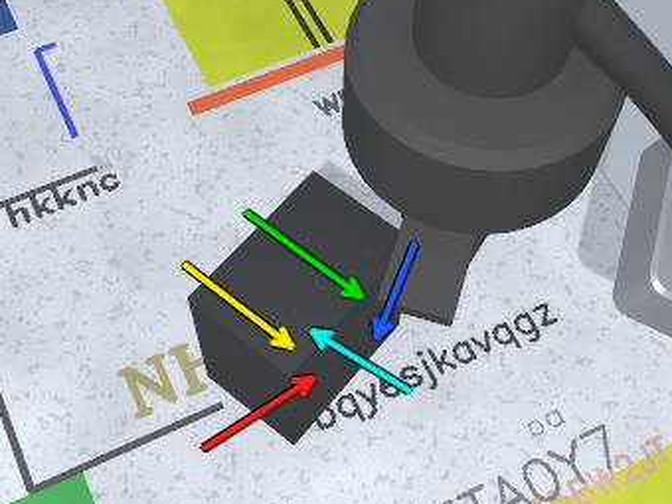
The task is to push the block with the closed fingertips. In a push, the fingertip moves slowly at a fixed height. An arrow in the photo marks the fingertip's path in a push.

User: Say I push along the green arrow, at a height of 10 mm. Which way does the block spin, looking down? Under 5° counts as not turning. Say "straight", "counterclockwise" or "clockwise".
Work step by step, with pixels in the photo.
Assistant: The push goes from (247, 213) to (360, 295).
In the photo, it goes mostly right.
The center of mass is at (303, 312). Projected to the push's height, it's at (304, 340).
The push's line passes above the center of mass.
Pushing right, above the center of mass, turns it clockwise.
Answer: clockwise
